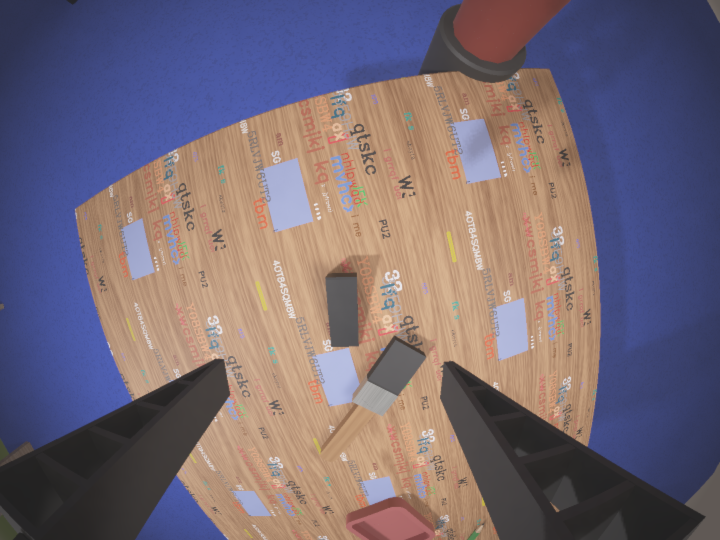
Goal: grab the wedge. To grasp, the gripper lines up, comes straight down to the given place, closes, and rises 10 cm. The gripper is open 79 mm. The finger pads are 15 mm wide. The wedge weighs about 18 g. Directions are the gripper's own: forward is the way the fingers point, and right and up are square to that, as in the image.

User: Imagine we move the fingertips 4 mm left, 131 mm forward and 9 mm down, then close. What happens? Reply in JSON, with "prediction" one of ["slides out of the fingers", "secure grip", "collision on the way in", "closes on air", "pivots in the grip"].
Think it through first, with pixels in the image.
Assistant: Open fingertips: [291, 310] and [392, 310]
Their height above the table: 23 mm
Way in: clear.
Between the pads: nothing. They close 6 mm short of it.
Answer: {"prediction": "closes on air"}

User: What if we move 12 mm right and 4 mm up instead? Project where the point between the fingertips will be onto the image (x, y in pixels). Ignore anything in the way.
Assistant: [366, 373]

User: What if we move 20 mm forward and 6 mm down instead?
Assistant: [335, 373]

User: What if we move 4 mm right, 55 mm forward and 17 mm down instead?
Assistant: [348, 361]

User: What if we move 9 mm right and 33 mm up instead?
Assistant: [356, 291]

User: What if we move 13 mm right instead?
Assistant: [366, 383]

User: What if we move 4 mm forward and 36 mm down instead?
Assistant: [336, 450]

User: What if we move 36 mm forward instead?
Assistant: [337, 345]

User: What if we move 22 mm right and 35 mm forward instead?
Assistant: [385, 346]
